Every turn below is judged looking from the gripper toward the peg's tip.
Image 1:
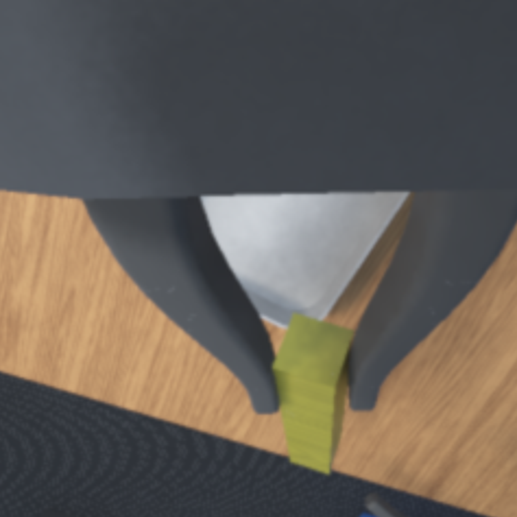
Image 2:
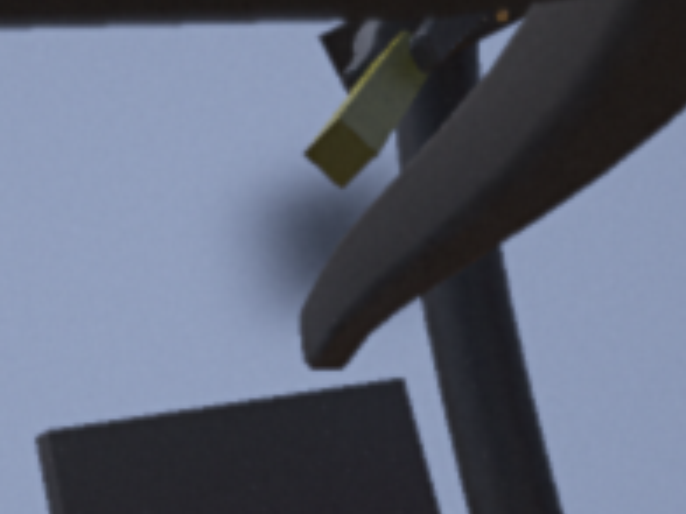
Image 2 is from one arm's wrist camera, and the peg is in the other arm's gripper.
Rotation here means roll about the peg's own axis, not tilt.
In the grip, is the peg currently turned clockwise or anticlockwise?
clockwise
